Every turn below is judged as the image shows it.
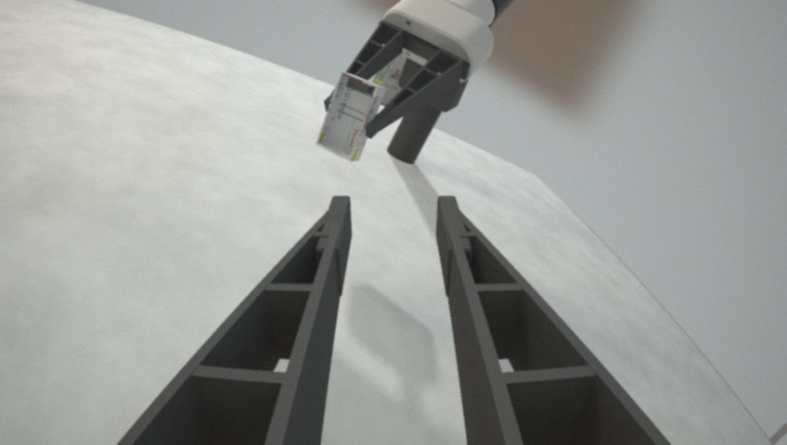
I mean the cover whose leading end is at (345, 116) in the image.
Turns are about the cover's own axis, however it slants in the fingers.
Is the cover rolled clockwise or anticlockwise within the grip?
Anticlockwise
